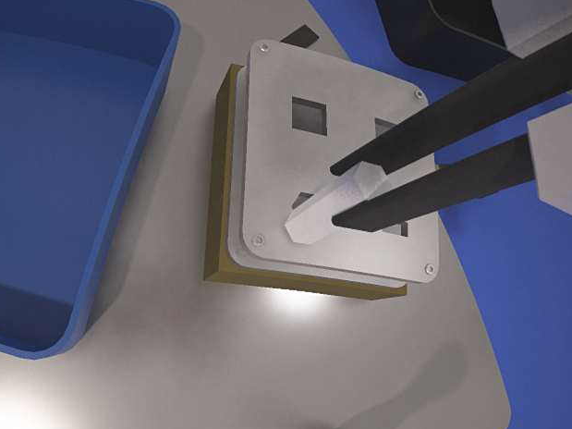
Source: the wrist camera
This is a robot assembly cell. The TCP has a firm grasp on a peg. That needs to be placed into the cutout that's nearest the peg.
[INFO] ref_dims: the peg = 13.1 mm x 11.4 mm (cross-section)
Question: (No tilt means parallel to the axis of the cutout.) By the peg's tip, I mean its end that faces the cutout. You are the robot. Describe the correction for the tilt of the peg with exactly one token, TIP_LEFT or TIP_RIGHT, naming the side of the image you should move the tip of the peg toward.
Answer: TIP_RIGHT

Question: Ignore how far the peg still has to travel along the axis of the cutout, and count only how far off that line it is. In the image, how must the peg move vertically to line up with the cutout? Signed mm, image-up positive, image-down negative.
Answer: +7.2 mm

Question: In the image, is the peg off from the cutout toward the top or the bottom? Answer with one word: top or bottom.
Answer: bottom

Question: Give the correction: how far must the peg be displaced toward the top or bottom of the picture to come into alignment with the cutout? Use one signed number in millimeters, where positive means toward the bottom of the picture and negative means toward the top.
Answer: -7.2 mm

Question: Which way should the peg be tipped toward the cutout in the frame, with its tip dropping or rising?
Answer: rising

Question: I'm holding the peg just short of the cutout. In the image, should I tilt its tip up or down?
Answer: Up

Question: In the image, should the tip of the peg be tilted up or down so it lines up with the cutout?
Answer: up

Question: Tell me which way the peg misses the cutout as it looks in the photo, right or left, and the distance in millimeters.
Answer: Left, 3.7 millimeters

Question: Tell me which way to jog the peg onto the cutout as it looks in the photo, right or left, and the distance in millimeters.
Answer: Right, 3.7 millimeters

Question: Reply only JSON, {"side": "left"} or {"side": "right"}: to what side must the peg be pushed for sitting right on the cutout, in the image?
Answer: {"side": "right"}
